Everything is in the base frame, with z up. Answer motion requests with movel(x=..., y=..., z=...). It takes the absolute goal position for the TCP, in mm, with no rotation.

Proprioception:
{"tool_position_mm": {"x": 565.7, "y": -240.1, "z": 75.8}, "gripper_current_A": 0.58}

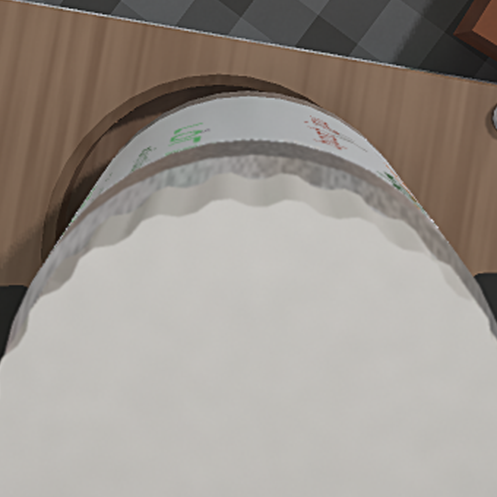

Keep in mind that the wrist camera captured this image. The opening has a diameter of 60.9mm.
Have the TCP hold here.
movel(x=565.7, y=-240.1, z=75.8)
